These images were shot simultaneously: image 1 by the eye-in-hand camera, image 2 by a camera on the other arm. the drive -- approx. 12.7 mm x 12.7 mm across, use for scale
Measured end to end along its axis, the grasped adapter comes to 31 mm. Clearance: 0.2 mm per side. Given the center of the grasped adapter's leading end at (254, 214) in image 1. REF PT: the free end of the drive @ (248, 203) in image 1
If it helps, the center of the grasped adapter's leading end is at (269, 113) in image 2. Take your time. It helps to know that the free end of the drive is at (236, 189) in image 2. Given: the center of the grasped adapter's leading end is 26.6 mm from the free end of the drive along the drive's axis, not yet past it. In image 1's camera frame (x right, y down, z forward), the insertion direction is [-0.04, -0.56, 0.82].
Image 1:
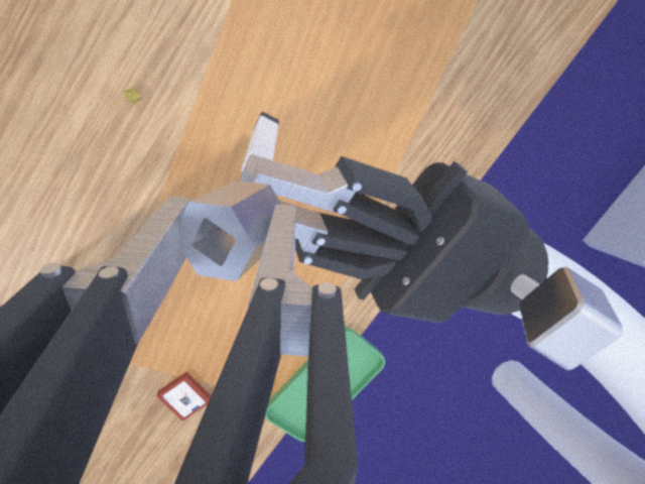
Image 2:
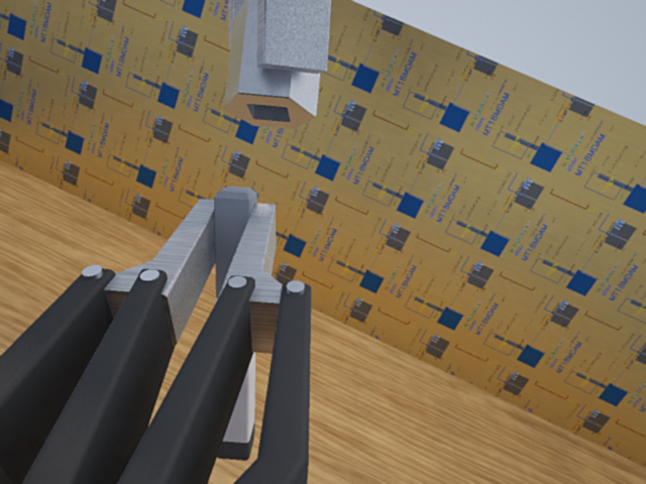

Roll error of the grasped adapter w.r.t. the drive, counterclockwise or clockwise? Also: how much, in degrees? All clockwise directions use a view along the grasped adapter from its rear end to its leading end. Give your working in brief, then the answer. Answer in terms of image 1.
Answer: Across its leading end, its midline runs from (227, 196) to (281, 233)
Matched to the drive, that would run from (227, 196) to (281, 233)
So it's rolled about 0°
Answer: 0°

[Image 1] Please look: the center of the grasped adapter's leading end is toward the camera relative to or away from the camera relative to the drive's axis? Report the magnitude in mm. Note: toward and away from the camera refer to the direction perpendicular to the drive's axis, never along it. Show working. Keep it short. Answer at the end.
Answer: Image 1: leading end at (254, 214), drive at (248, 203)
Image 2: leading end at (269, 113), drive at (236, 189)
Let g be the gap along the axis, d the offset away from image 1's camera, and s the offset to the right in image 1
s ≈ 3.4 mm
In image 1 it looks 3.8 mm out along the axis: 0.5 g + 0.87 d - 0.02 s = 3.8
In image 2 it looks 25.3 mm out along the axis: 0.98 g - 0.2 s = 25.3
Solving: g = 26.5 mm, d = -10.8 mm
Answer: Toward, 10.8 mm

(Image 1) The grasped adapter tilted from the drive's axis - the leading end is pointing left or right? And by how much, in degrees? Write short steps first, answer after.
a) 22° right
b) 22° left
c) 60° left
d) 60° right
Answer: Leading end at (254, 214)
30 mm back along its center line: (214, 241)
If it were straight, that would be at (245, 259)
The difference has a component of 33.7 px left
At about 3.0 px/mm, that's 33.7 / 3.0 = 11.2 mm
Its rear end leans asin(11.2 / 30) = 22° that way, so its leading end points right
Answer: a

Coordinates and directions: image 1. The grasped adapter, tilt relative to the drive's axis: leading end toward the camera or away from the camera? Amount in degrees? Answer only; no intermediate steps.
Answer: Away, 6°
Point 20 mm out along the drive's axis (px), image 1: (243, 226)
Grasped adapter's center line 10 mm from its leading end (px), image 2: (272, 84)
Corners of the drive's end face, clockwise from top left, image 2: (217, 191), (225, 185), (253, 187), (247, 193)
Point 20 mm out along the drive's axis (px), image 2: (236, 131)
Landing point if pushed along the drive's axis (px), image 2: (267, 192)
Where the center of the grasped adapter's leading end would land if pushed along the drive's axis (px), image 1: (259, 185)
